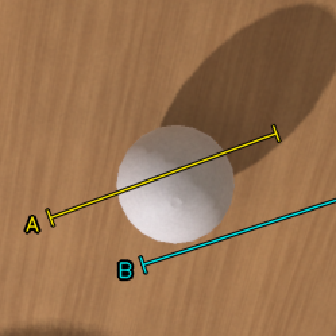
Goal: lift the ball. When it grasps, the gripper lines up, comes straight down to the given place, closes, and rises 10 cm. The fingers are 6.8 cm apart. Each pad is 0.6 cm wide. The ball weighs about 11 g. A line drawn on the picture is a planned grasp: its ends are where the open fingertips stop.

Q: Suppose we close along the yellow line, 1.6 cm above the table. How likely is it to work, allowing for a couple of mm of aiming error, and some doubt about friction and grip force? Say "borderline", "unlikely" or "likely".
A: likely
